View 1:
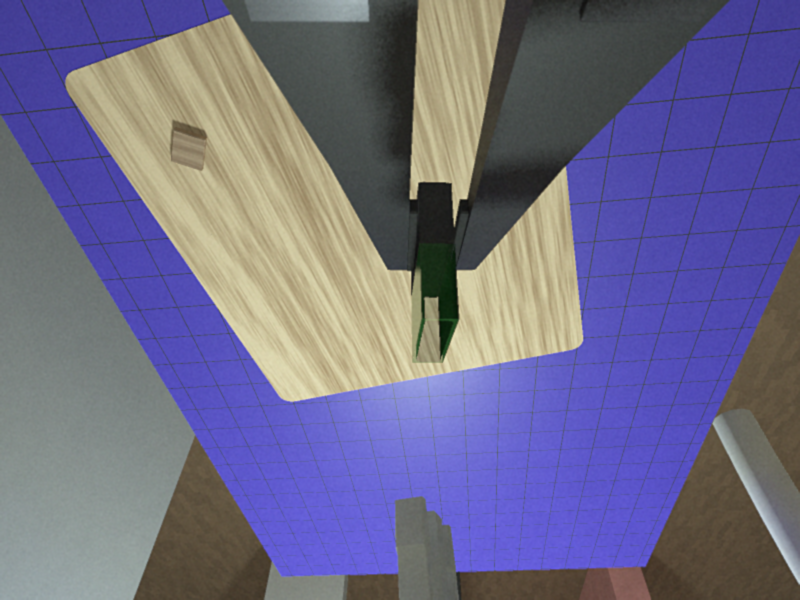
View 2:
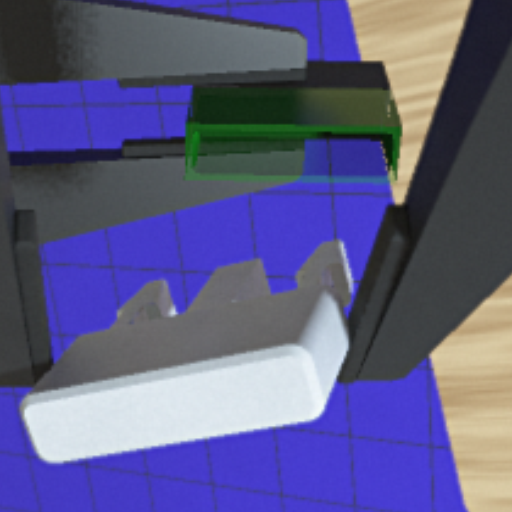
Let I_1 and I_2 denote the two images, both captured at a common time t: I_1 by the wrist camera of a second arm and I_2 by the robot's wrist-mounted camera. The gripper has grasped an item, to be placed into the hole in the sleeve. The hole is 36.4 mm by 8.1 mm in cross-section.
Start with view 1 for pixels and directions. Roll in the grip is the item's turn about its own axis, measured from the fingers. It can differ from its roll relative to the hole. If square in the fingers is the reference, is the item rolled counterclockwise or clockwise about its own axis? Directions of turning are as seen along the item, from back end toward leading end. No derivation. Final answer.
counterclockwise
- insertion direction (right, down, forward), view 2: [0.10, -0.55, 0.83]
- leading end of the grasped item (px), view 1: [425, 514]
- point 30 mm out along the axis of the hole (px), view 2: [294, 212]
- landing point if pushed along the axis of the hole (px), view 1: [421, 334]
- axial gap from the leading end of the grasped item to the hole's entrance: 49 mm

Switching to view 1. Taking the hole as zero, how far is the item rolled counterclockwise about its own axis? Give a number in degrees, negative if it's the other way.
19
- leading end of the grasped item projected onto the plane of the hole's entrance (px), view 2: [250, 176]
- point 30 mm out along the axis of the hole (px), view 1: [436, 443]
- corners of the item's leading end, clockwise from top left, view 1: [393, 499], [422, 495], [451, 527], [427, 530]

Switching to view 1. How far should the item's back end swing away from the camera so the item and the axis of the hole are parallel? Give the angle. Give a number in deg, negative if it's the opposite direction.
12

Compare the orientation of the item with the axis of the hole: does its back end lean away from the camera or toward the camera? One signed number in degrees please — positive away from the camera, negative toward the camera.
-12

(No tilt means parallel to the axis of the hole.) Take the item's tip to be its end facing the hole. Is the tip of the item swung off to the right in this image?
No.

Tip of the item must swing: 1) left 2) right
2
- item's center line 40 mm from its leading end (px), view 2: [174, 392]
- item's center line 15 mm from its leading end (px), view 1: [430, 581]
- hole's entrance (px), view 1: [433, 343]
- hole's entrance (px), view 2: [291, 153]

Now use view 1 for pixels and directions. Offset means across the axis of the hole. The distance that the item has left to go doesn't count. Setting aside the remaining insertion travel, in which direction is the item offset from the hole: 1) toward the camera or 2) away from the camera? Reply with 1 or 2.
1
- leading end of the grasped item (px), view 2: [245, 282]
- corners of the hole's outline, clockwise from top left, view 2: [191, 130], [395, 133], [390, 177], [191, 173]
